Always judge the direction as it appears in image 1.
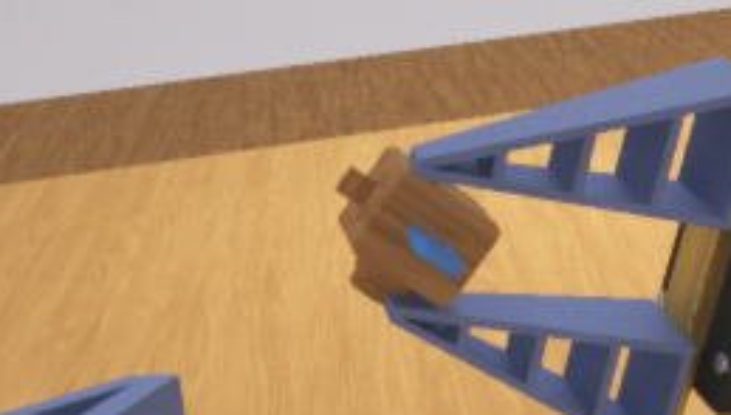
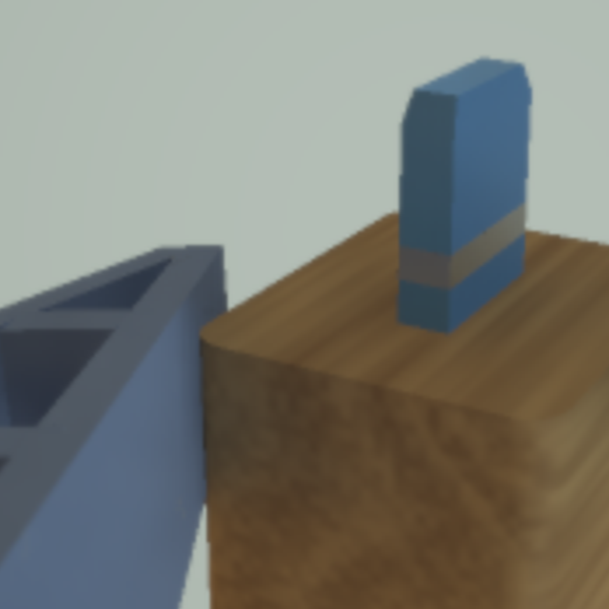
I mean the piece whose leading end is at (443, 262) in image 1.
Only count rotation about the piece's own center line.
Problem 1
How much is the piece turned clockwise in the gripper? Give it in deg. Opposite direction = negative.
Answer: 26
